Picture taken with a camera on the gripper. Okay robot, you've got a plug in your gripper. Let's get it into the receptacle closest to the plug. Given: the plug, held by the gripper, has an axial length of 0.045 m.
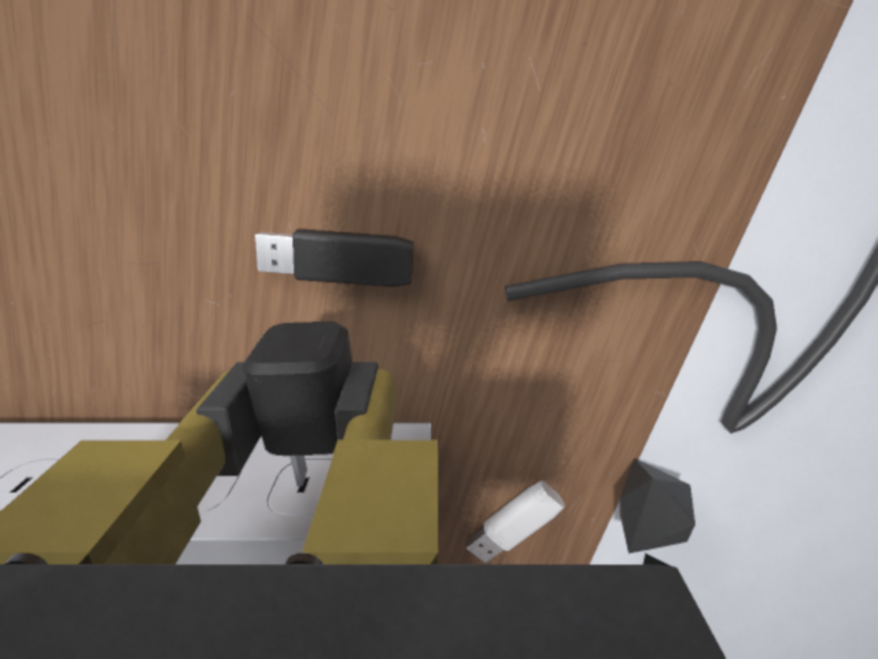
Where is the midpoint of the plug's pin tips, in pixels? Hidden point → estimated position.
x=324, y=478
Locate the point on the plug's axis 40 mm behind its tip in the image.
x=300, y=357
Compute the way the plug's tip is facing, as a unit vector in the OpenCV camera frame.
[0.04, 0.89, 0.46]
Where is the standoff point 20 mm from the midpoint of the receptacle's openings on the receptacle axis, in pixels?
x=318, y=429
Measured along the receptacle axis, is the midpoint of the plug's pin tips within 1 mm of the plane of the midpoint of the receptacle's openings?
no
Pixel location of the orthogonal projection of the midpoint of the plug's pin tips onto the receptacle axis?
x=322, y=463
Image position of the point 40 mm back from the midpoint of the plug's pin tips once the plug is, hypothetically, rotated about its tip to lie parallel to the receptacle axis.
x=310, y=350
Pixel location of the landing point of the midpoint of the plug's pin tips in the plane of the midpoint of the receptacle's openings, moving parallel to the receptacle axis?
x=327, y=499
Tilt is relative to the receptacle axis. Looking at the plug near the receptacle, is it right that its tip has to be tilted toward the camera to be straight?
Yes
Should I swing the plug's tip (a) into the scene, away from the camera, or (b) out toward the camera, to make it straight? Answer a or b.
b
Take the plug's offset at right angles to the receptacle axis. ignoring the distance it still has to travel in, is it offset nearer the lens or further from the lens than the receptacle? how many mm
nearer the lens, 6.8 mm
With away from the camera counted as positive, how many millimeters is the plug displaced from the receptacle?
-6.8 mm
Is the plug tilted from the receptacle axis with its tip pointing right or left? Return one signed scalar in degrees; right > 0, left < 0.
4
